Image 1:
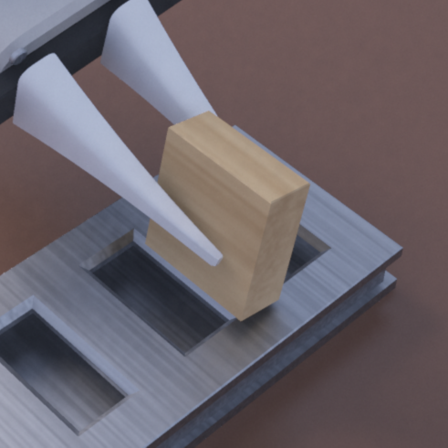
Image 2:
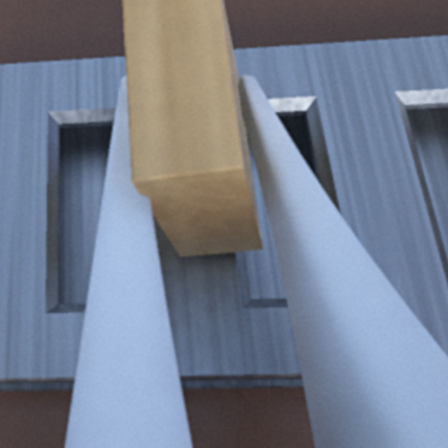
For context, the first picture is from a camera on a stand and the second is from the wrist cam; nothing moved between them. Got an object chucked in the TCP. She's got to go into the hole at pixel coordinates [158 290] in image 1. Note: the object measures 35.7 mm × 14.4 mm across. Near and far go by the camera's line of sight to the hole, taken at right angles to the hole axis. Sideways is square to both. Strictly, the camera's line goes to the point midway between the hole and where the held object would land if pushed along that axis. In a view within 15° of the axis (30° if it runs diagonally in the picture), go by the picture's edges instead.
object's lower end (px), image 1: (211,272)
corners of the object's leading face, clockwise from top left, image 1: (144,244), (183,225), (278,300), (240,322)
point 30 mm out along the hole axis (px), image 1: (160,210)
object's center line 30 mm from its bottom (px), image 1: (232,181)
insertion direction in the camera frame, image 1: [-0.06, 0.73, 0.68]
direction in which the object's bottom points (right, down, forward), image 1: [-0.20, 0.81, 0.55]
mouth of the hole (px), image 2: (282,194)
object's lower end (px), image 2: (210,160)
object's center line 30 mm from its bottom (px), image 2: (184,85)
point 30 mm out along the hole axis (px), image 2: (315,120)
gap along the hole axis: 3 mm
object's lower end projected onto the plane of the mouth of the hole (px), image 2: (209,166)
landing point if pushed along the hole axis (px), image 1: (210,279)

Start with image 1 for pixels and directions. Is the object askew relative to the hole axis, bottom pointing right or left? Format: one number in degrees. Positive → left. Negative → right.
7.7

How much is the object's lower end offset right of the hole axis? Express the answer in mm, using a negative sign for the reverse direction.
13

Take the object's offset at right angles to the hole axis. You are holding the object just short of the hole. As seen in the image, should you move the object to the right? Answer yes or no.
No

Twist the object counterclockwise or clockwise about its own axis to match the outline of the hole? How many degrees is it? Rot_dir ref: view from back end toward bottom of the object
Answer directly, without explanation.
0.0 degrees

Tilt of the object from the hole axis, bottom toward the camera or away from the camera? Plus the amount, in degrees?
toward, 8.6 degrees

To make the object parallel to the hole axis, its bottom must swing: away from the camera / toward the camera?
away

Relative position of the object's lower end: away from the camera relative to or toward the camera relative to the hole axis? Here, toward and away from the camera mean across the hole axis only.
away
